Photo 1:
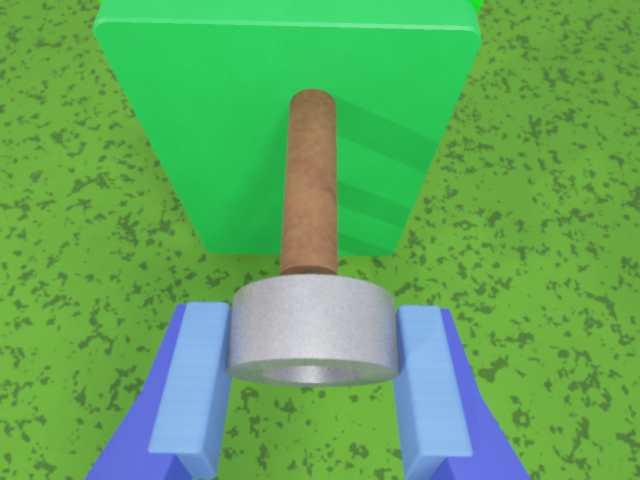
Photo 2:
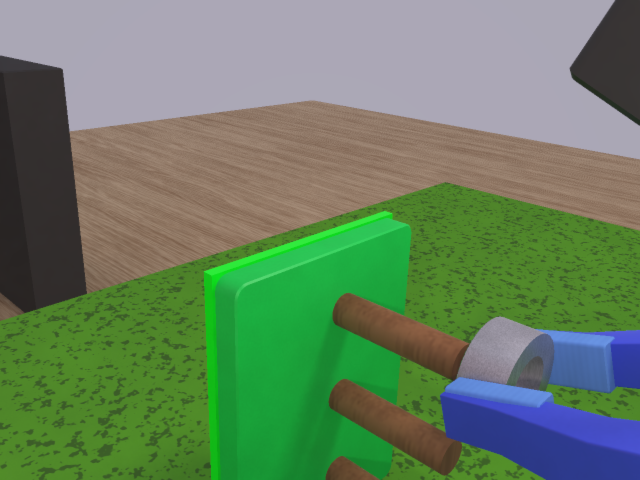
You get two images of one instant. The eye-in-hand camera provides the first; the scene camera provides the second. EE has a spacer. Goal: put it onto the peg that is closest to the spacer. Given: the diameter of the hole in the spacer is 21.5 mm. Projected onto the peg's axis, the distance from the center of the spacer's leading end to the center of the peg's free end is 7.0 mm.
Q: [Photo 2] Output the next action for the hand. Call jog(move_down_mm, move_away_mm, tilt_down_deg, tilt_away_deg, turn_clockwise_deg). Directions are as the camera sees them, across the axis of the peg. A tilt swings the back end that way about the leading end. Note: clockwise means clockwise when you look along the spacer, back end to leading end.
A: jog(1.5, -0.6, 0, 0, 0)

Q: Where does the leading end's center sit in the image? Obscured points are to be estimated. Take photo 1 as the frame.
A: (313, 303)

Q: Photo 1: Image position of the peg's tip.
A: (308, 277)

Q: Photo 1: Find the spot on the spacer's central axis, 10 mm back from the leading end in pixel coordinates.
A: (313, 346)

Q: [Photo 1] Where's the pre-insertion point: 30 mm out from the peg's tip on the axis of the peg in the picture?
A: (305, 409)

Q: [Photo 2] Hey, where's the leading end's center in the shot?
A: (483, 367)

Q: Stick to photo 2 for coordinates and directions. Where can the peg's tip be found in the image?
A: (463, 363)

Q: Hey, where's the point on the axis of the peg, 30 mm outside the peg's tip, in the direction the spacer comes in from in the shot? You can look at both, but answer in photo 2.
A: (545, 400)

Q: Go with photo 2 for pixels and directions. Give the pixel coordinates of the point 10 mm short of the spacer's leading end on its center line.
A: (510, 379)

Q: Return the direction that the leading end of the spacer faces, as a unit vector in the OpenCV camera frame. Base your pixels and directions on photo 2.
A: [-0.72, -0.27, 0.64]

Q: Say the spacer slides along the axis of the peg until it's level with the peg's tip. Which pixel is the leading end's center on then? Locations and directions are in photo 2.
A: (465, 359)

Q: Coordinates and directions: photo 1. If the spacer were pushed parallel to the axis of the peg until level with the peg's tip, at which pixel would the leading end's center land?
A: (314, 275)
